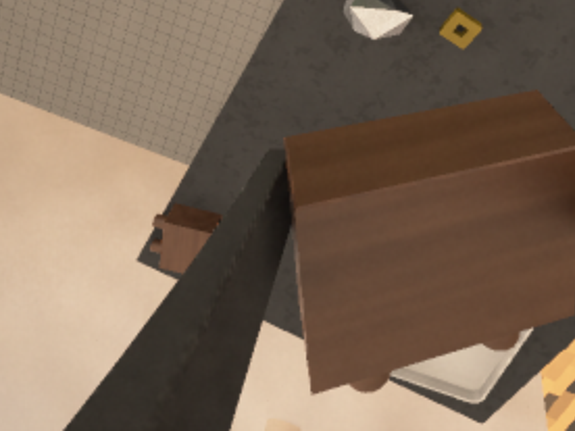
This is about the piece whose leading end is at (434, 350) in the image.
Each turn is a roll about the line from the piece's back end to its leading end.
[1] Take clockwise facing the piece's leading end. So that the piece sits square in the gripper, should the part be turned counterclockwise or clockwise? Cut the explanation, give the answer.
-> counterclockwise
